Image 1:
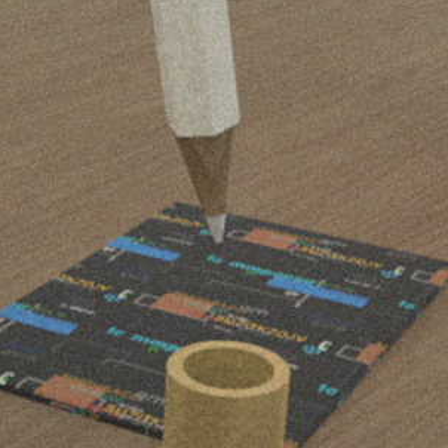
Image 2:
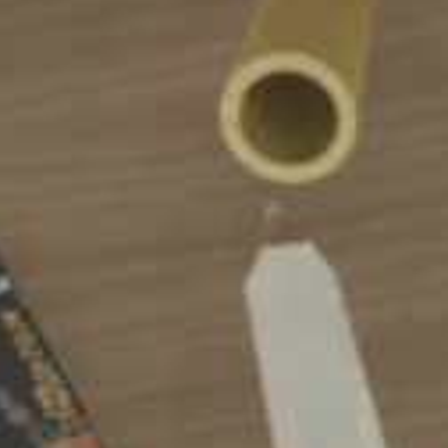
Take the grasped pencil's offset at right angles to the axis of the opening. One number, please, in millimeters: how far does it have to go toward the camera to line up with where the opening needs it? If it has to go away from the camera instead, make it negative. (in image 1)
+3.2 mm

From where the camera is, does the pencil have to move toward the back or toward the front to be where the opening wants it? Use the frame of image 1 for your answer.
front

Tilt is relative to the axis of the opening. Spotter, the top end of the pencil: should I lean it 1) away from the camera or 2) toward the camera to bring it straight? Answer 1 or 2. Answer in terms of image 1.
1

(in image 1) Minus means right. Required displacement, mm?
-2.9 mm

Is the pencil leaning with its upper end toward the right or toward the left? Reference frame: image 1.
Its upper end is leaning toward the left.

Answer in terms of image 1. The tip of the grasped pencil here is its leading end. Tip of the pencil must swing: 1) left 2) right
1

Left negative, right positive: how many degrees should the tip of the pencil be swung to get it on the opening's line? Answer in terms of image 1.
-9.5°
